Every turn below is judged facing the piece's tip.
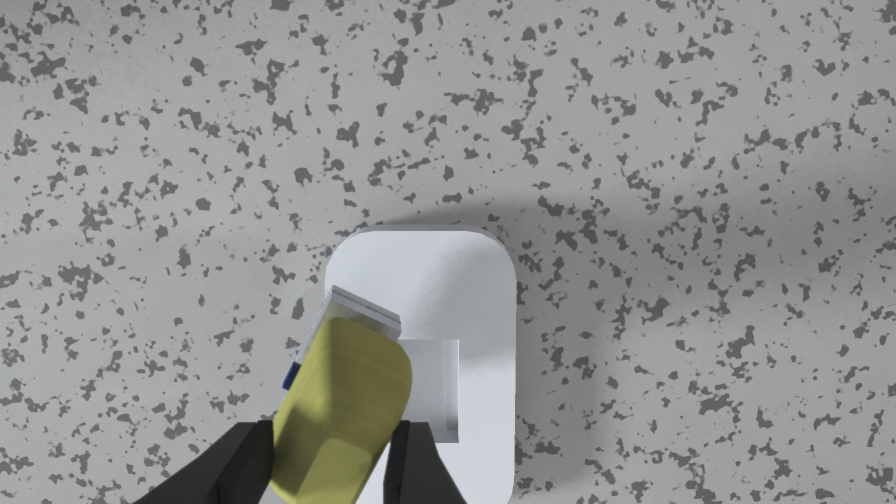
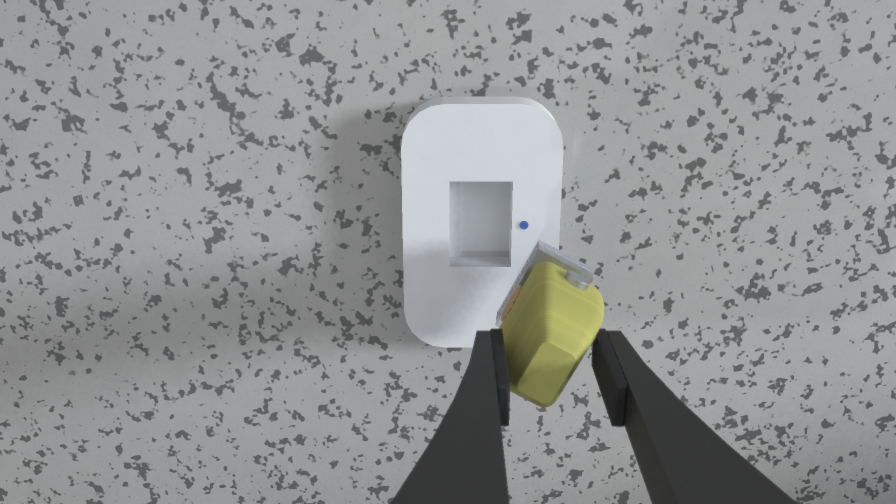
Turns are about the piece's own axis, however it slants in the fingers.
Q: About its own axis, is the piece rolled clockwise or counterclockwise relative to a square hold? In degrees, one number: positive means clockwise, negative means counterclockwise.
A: -27.6

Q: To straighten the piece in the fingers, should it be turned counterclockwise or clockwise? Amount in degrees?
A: clockwise, 27.6 degrees
